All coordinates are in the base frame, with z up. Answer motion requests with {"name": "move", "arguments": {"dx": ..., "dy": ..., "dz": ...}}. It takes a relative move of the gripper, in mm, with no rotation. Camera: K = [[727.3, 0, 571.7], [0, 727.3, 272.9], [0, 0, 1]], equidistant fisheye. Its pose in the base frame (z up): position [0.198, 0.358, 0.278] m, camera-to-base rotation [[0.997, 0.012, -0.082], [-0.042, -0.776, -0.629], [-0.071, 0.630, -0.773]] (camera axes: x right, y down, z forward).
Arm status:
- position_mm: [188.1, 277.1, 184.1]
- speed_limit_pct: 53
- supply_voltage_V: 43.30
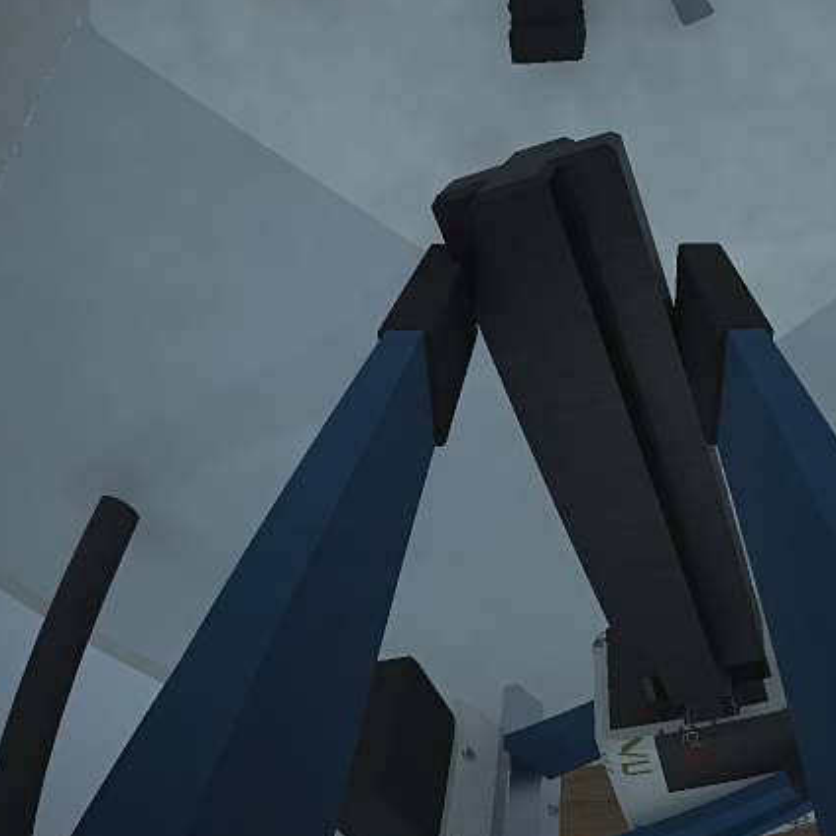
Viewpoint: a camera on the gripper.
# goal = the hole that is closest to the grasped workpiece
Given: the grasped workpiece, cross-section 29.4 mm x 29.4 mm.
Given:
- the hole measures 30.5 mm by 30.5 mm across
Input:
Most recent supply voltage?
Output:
43.30 V

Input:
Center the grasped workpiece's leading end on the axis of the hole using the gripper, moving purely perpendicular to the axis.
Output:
{"name": "move", "arguments": {"dx": -0.2, "dy": -0.9, "dz": -2.2}}
